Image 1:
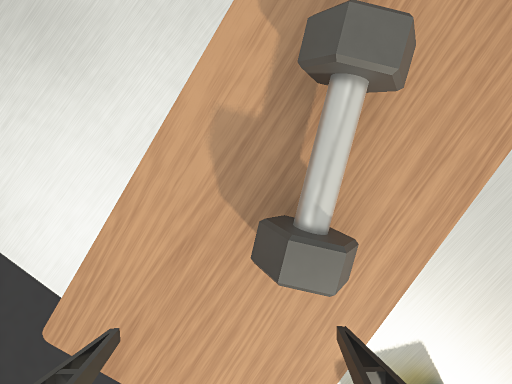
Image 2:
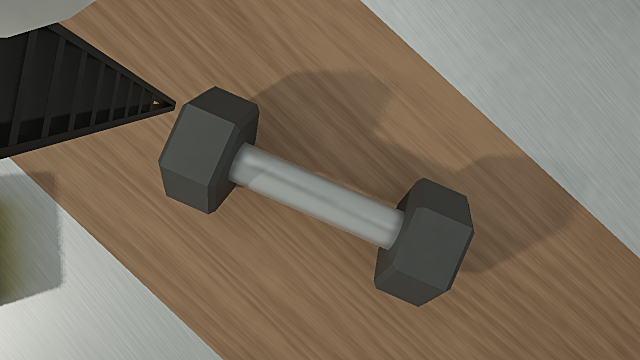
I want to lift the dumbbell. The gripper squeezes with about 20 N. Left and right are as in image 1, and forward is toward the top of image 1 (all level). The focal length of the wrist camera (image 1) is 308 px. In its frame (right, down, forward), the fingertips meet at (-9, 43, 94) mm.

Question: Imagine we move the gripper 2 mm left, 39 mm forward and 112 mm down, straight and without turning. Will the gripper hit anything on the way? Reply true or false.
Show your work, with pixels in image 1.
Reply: Path of the gripper's tip: (227, 333) to (241, 175)
Height above the table: 148 mm to 35 mm
Nothing is in the way.
Answer: false
